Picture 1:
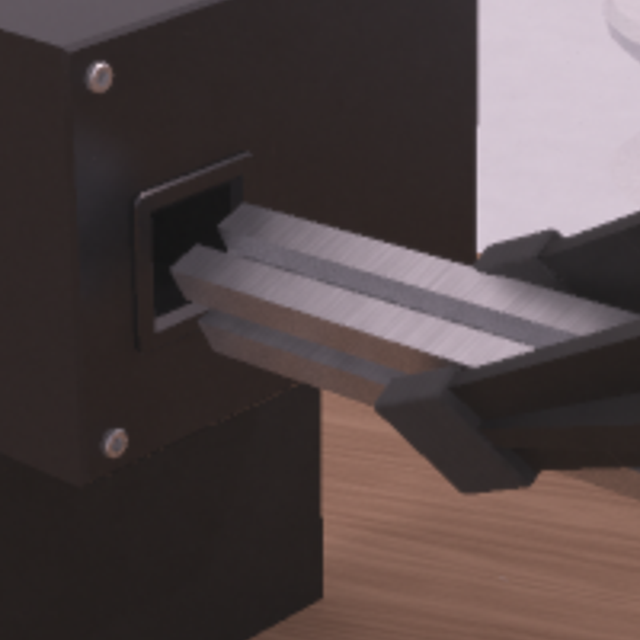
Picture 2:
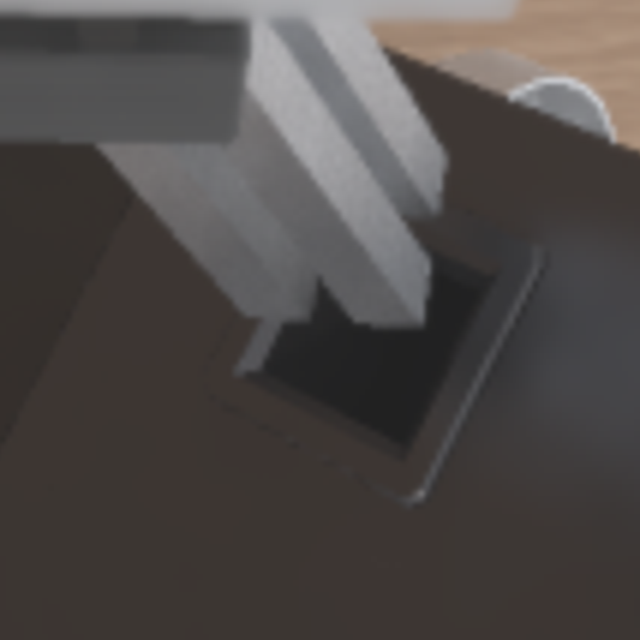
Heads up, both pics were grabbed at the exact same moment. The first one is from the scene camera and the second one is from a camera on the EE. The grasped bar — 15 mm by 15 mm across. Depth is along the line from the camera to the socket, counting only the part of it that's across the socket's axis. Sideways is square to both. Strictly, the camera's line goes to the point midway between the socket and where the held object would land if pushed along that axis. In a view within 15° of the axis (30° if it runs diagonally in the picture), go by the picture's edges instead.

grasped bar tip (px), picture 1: x=228, y=276
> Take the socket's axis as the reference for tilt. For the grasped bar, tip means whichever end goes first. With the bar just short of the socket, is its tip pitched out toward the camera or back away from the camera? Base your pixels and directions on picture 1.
Back away from the camera
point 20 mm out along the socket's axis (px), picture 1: x=302, y=289
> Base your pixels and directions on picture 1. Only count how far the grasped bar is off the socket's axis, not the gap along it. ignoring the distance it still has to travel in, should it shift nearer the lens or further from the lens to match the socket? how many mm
further from the lens, 4.7 mm
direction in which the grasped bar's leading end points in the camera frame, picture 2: [0.34, 0.47, 0.82]
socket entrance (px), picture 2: x=366, y=320
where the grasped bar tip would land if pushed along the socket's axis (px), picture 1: x=174, y=257
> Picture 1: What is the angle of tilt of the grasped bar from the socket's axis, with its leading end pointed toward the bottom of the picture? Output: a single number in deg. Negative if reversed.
1
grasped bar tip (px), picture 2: x=346, y=236
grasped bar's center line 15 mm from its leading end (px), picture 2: x=293, y=164
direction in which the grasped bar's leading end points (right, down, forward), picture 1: [-0.62, -0.18, 0.77]
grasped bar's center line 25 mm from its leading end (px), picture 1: x=342, y=313
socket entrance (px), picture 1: x=199, y=253
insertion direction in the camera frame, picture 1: [-0.73, -0.24, 0.64]
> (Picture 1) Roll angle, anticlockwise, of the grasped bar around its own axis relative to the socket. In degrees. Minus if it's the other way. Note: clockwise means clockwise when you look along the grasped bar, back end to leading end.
23
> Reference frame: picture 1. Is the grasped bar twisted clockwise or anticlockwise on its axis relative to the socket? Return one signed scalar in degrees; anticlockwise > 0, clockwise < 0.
23
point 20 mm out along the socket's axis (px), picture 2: x=258, y=252
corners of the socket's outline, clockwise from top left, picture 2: x=336, y=203, x=484, y=271, x=397, y=443, x=251, y=366
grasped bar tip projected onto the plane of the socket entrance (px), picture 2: x=400, y=272
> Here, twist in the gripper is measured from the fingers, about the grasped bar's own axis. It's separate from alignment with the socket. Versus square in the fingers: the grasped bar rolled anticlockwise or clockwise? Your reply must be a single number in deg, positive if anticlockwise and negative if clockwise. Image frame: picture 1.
-8
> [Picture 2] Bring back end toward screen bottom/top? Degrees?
Toward screen bottom, 9°
